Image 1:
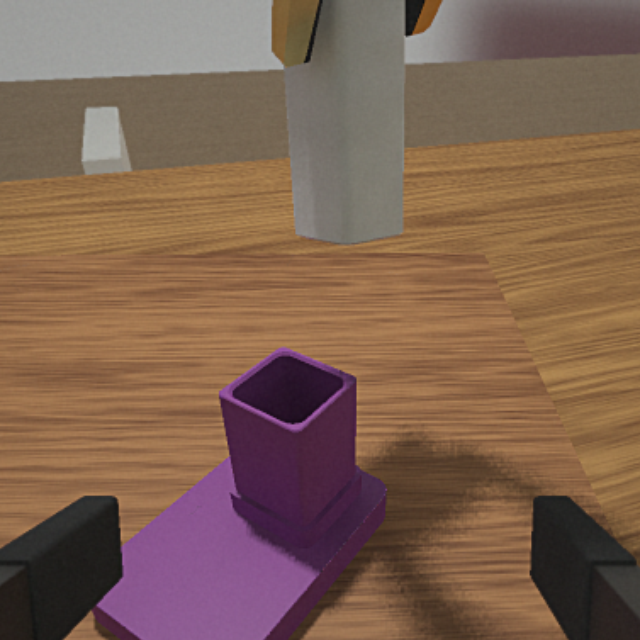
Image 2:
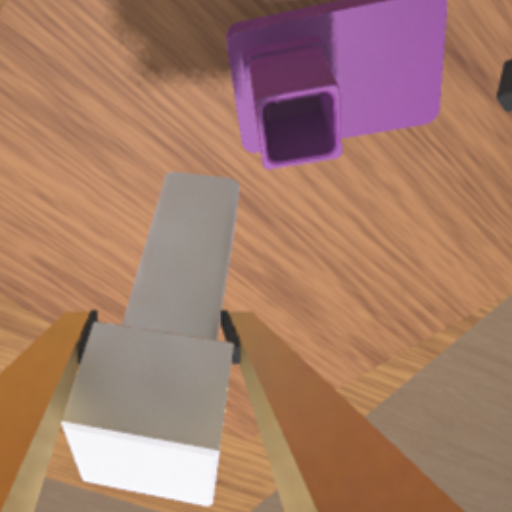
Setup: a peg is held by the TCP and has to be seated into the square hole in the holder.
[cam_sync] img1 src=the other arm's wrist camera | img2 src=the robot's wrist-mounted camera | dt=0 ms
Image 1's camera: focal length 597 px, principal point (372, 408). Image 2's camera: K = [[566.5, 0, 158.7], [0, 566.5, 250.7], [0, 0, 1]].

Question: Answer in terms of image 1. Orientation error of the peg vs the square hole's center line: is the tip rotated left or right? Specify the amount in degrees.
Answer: 1° right
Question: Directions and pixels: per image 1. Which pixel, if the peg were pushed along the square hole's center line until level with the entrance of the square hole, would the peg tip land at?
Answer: (349, 323)
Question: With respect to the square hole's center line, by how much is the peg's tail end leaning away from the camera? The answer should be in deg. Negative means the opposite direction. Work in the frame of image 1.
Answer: 14
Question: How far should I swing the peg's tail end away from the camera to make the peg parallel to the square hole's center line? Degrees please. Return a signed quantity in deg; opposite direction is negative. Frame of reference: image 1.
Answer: -14
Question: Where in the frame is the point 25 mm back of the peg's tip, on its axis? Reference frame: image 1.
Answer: (346, 143)
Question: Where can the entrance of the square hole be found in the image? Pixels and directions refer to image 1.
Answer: (288, 385)
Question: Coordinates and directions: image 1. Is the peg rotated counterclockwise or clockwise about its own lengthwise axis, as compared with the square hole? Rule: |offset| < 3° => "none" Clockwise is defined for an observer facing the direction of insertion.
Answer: clockwise
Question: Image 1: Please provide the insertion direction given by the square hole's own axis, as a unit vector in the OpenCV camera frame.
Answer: [-0.03, 0.76, 0.65]
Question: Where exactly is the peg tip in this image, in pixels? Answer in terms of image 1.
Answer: (349, 235)
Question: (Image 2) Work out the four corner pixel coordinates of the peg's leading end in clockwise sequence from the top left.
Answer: (167, 171), (238, 179), (233, 228), (168, 220)
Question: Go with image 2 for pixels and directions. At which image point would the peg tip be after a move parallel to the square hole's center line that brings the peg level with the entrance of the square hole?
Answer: (201, 157)
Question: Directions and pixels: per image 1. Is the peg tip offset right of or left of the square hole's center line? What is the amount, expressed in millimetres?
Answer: 19.4 mm right
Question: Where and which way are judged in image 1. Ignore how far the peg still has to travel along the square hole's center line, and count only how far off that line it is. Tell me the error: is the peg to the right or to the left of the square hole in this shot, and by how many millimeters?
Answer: To the right, 19.4 millimeters
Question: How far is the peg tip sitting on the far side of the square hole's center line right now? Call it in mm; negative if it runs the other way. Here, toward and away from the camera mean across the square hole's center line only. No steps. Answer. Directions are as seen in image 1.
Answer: 32.2
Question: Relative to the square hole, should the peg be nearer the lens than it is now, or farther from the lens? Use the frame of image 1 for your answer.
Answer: Nearer
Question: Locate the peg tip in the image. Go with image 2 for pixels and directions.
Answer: (201, 201)
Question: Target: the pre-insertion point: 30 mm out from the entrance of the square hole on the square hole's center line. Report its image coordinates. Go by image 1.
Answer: (281, 293)
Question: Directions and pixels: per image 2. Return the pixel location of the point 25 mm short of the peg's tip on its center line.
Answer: (189, 255)
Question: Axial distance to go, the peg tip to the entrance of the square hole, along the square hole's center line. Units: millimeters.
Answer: 31.0 mm
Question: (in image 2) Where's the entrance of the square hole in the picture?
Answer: (299, 129)
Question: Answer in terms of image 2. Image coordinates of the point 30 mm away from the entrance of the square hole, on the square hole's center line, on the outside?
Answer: (311, 170)
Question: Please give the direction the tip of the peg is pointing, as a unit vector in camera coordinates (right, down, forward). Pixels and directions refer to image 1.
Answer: [0.01, 0.89, 0.45]
